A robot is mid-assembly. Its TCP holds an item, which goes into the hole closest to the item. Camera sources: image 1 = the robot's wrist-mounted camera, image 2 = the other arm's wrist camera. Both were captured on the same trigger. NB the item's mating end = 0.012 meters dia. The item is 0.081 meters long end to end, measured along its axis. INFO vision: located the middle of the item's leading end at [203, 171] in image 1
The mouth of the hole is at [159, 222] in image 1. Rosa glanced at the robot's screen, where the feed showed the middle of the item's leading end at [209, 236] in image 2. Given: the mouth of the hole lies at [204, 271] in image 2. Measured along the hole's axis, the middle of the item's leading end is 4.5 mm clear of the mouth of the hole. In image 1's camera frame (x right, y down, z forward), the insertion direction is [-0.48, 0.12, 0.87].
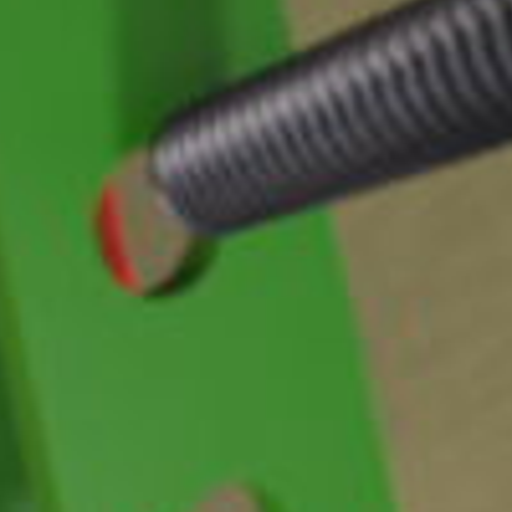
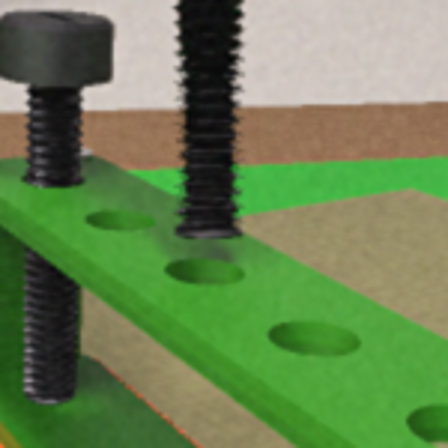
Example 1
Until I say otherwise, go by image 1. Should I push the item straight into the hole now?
Not yet. Tilt the item's tail end 13° toward the bottom of the picture, pivoting on its tip. Move the item 4.7 mm toward the bottom of the picture and 1.4 mm to the near side. Then slide it straight in.

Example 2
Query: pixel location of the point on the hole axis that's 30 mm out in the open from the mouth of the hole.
[370, 246]

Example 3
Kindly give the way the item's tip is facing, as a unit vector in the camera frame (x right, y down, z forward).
[-0.47, 0.34, 0.81]

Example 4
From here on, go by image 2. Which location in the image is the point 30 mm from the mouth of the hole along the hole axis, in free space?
[217, 85]

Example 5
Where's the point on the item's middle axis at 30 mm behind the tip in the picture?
[209, 49]

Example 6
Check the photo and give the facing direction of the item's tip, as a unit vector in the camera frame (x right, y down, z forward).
[0.01, 0.99, 0.17]

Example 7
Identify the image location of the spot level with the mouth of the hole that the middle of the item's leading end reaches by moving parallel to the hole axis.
[207, 262]

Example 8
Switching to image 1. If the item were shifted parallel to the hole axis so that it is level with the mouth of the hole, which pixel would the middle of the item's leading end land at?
[176, 170]

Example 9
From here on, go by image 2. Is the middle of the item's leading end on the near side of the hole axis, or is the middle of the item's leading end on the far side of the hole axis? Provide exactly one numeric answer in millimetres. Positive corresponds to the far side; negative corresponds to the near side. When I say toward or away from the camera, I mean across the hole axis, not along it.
+4.9

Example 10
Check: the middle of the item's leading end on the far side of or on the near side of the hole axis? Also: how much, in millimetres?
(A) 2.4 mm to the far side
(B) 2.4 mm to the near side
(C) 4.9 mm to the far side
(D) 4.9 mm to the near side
C
